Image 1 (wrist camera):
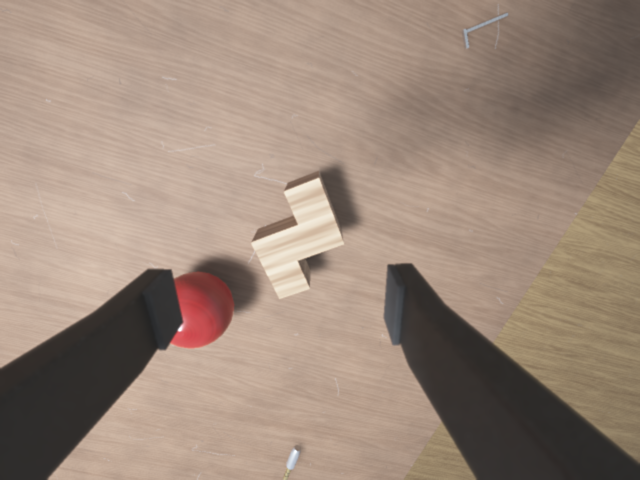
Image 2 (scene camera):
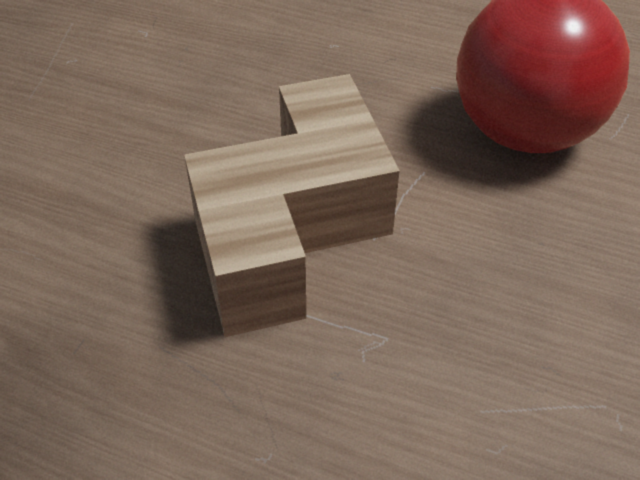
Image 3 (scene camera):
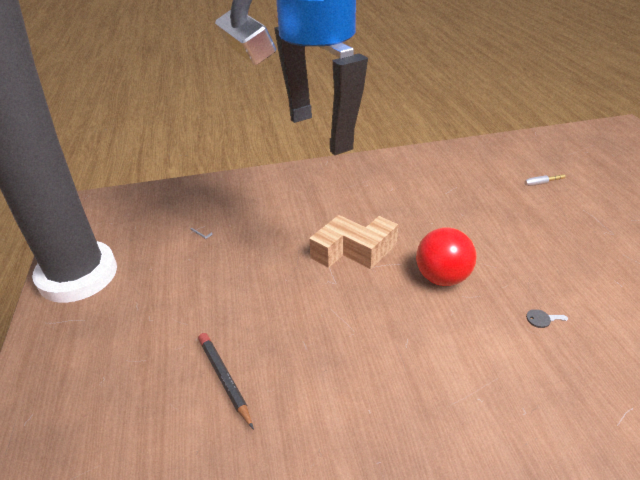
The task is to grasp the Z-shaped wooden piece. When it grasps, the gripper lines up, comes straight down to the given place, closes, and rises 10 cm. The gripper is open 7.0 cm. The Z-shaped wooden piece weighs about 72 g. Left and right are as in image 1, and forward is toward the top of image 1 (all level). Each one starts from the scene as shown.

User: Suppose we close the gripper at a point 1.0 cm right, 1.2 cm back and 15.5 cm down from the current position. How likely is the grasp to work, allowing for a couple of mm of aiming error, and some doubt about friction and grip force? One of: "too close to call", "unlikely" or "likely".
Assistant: likely

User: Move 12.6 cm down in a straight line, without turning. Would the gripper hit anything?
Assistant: No

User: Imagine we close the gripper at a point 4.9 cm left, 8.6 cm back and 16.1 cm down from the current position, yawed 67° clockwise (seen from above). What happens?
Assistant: The fingers miss it, and close on air.

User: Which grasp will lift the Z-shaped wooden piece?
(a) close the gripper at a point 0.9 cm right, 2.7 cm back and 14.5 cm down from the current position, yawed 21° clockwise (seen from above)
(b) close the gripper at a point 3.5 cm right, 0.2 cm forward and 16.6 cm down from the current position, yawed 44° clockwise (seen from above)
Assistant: (a)

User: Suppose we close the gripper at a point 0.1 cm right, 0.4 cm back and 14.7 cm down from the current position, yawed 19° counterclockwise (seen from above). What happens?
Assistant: It's held firmly, and lifts cleanly.

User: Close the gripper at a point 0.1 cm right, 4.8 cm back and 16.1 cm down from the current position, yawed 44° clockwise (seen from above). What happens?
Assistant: It's held firmly, and lifts cleanly.
